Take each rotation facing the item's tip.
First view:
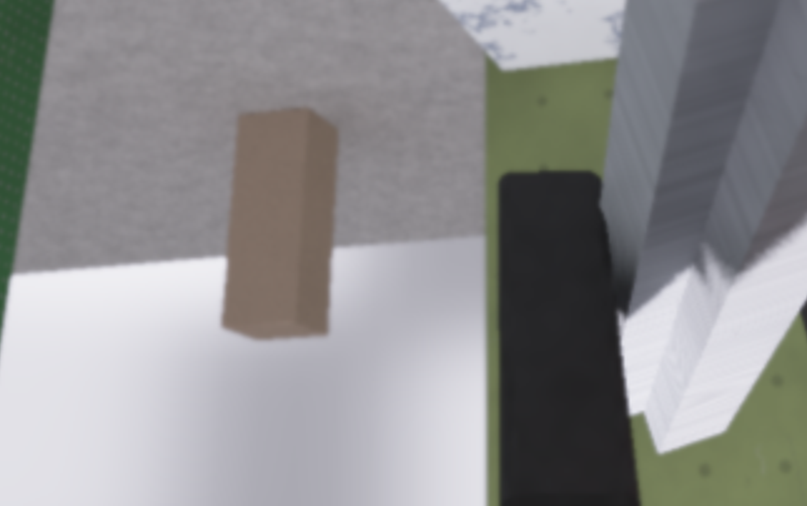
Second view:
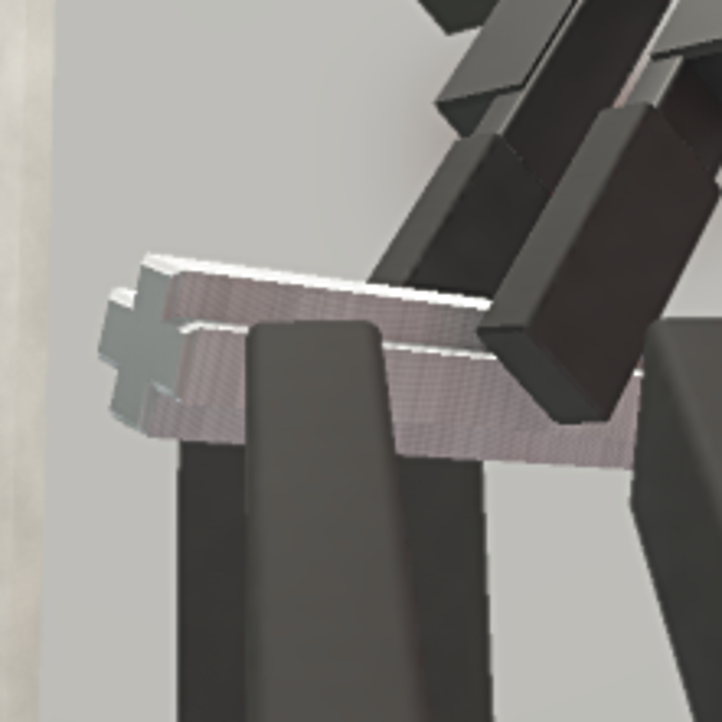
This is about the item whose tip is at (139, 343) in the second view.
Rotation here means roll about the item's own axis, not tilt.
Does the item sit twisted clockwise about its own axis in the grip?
yes
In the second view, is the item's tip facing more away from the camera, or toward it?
toward
